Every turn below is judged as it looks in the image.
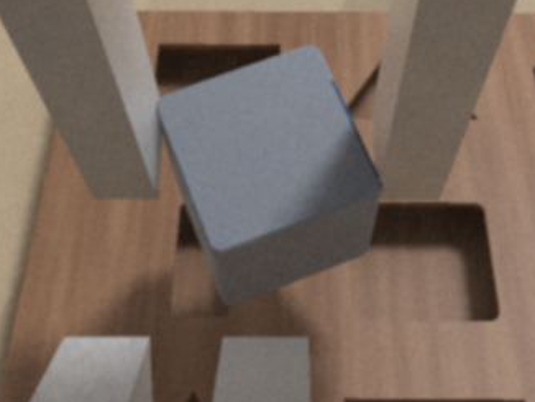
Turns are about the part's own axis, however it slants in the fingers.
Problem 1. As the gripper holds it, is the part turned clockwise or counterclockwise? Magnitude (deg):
counterclockwise, 22°
